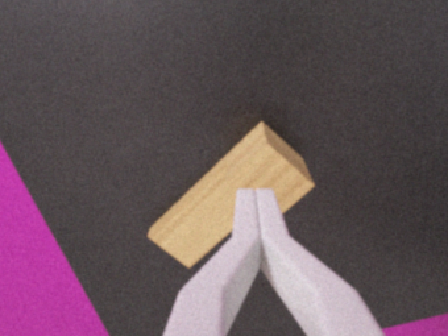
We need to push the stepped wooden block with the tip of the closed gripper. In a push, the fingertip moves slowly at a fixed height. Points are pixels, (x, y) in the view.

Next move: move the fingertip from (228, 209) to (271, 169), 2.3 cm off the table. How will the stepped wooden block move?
It slides along with almost no turn.
